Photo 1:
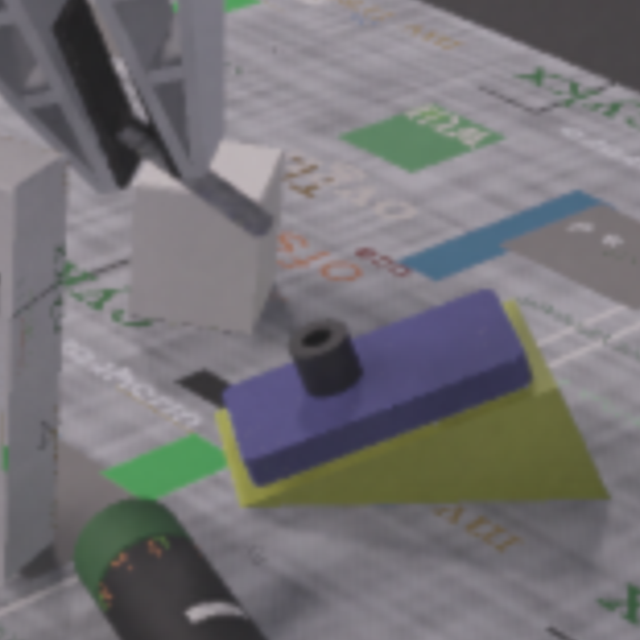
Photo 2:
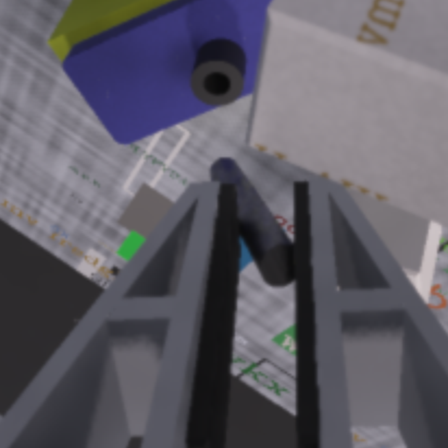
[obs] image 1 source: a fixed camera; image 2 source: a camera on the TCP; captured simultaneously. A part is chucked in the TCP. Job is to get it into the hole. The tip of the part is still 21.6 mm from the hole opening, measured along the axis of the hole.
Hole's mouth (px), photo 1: [317, 337]
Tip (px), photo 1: [262, 225]
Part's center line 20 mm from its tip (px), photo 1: [182, 166]
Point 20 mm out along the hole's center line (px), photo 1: [279, 240]
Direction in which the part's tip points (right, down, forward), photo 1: [0.67, 0.43, 0.60]
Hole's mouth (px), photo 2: [217, 83]
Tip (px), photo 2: [224, 171]
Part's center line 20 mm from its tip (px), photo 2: [251, 217]
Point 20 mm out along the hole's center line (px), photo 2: [204, 151]
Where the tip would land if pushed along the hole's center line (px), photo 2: [234, 96]
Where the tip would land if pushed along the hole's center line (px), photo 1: [303, 329]
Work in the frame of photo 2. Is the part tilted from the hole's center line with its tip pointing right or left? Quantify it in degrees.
12.5° left
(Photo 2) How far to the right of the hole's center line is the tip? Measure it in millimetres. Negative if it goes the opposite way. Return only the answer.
4
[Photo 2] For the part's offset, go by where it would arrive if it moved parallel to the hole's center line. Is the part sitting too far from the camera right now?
Yes
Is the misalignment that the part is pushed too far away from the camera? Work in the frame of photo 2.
Yes
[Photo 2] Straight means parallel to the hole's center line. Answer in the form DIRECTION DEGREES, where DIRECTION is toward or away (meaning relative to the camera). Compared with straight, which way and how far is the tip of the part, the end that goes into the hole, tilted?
away 25.6
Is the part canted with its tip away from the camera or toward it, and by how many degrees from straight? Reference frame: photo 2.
Tip away from the camera, 25.6°
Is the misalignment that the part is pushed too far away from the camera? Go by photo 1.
Yes
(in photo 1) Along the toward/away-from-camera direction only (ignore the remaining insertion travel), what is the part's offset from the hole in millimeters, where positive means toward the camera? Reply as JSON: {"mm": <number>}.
{"mm": -4}
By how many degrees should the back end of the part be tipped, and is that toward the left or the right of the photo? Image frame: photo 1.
25.1°, toward the right.
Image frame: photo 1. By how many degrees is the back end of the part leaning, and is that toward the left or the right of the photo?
25.1°, toward the left.
